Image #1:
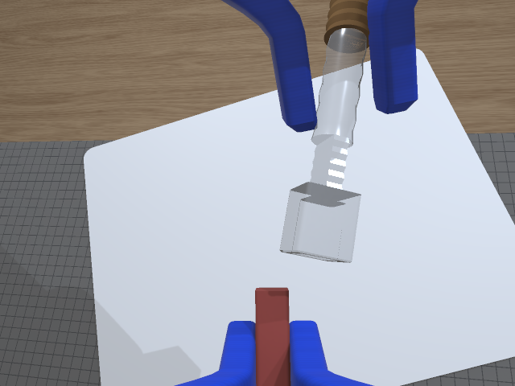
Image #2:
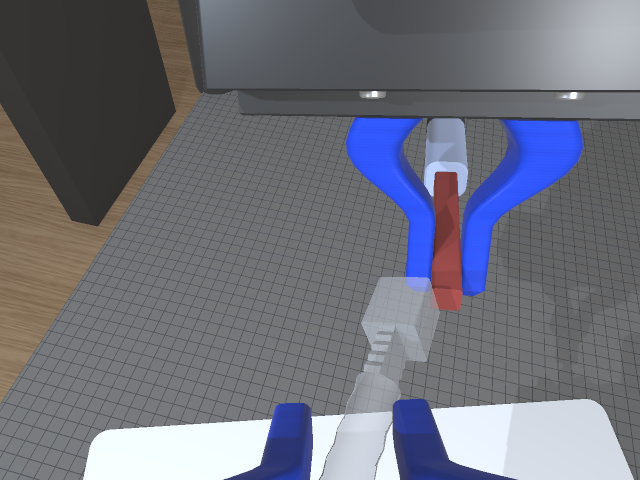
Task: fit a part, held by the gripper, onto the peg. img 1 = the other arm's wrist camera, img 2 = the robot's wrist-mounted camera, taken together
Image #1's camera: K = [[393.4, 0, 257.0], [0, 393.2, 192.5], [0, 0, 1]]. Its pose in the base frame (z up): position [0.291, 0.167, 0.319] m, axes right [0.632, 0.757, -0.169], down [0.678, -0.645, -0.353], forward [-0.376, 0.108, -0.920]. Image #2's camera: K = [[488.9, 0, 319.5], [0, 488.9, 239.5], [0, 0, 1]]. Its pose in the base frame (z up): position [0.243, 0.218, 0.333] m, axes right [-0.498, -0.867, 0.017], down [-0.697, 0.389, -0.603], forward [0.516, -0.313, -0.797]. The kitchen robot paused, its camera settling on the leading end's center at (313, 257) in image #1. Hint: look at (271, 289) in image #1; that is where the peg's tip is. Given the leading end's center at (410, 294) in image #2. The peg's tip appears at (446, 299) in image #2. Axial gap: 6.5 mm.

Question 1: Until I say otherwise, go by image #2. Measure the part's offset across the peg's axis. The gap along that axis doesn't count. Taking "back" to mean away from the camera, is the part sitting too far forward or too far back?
too far forward
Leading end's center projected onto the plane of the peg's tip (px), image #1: (314, 293)
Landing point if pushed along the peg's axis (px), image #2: (411, 273)
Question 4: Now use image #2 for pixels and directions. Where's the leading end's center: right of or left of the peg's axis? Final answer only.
Left
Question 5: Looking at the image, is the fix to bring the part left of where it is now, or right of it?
The fix is to bring it right.
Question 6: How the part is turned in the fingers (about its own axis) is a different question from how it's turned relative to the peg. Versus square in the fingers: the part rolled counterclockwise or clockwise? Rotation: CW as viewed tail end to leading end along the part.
Counterclockwise
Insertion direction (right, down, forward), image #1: [0.01, 0.99, -0.14]
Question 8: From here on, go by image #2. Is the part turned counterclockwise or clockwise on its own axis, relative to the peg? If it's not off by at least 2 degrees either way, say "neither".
Counterclockwise
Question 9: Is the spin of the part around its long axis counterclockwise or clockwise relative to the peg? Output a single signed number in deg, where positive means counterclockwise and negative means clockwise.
+16
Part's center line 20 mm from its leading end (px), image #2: (382, 375)
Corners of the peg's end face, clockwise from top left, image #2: (432, 287), (462, 290), (459, 311), (429, 308)
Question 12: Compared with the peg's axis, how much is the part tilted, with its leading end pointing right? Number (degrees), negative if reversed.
+11
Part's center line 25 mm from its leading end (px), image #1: (333, 130)
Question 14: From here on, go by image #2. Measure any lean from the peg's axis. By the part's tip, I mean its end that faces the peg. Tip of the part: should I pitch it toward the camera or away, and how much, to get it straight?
Away, 3°
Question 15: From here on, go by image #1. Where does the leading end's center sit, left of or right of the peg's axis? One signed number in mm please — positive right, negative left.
+8.2
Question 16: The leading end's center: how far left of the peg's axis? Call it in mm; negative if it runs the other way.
-8.2
